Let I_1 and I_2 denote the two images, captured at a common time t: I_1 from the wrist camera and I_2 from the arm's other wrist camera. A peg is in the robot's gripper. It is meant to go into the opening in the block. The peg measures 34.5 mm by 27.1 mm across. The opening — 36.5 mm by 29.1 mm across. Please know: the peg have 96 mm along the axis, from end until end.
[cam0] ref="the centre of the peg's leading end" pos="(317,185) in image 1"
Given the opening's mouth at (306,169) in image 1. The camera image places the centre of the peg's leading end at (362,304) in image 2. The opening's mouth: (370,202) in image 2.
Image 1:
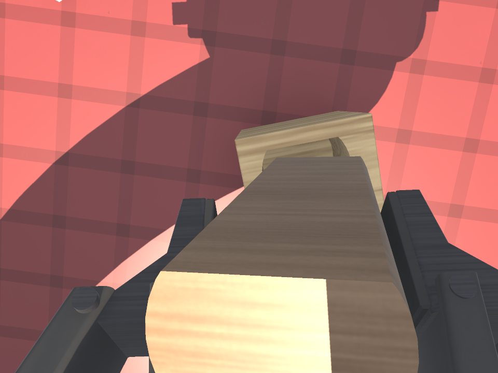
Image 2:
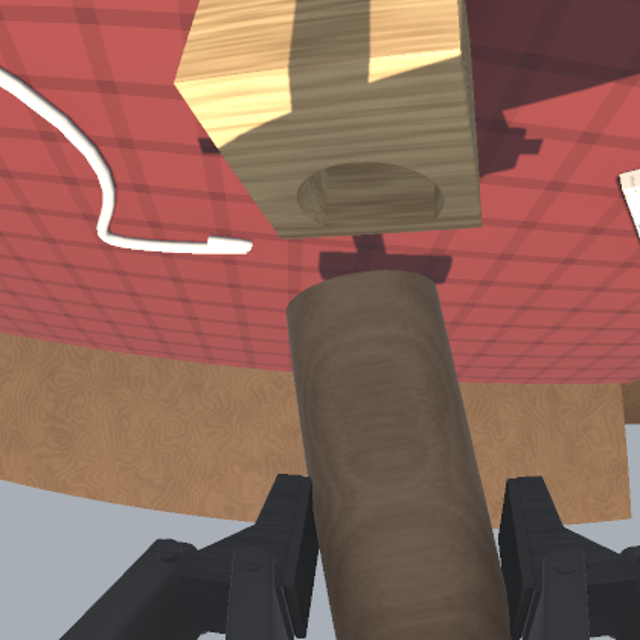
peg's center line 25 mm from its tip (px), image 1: (312,203)
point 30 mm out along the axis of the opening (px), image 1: (316,183)
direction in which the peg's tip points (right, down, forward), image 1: [0.22, -0.22, 0.95]
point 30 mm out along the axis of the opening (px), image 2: (365,317)
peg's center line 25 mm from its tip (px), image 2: (381,411)
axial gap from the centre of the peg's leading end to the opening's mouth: 27 mm
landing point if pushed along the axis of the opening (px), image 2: (366,200)
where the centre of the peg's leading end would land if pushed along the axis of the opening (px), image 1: (308,172)
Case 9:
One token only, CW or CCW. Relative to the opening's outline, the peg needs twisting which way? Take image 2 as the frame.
CCW
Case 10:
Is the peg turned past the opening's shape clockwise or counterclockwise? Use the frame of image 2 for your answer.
clockwise
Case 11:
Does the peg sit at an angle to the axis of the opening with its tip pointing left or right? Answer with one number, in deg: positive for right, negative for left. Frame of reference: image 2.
-11
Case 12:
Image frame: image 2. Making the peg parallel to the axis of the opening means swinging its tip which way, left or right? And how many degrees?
right, 11°
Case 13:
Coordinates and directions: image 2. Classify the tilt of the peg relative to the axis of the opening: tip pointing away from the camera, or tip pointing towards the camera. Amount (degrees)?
away, 2°
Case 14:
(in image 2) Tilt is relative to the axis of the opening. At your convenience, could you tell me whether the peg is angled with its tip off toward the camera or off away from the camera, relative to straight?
Away
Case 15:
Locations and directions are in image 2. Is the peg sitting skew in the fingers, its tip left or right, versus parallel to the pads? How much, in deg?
left, 11°
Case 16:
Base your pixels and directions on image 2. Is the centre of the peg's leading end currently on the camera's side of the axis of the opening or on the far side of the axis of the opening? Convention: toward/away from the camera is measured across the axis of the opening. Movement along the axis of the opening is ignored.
camera's side
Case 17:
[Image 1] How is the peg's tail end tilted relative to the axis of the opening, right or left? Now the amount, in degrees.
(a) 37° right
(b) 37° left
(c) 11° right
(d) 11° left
d
